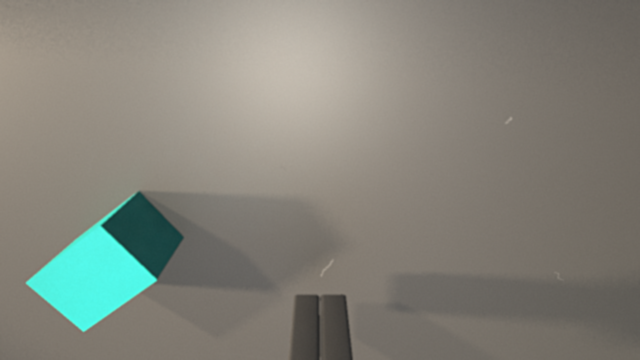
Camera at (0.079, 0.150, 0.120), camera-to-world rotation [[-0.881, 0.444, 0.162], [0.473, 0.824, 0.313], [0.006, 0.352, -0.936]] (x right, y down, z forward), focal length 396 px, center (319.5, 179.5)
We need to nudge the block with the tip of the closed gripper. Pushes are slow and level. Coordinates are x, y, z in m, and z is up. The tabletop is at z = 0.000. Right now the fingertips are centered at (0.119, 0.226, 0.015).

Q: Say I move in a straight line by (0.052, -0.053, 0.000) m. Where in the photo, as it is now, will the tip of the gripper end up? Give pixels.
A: (86, 256)

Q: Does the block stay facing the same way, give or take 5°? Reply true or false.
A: false

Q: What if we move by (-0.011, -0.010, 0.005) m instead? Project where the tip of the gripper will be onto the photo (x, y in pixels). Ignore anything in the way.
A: (336, 286)

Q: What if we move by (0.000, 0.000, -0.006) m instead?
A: (319, 301)
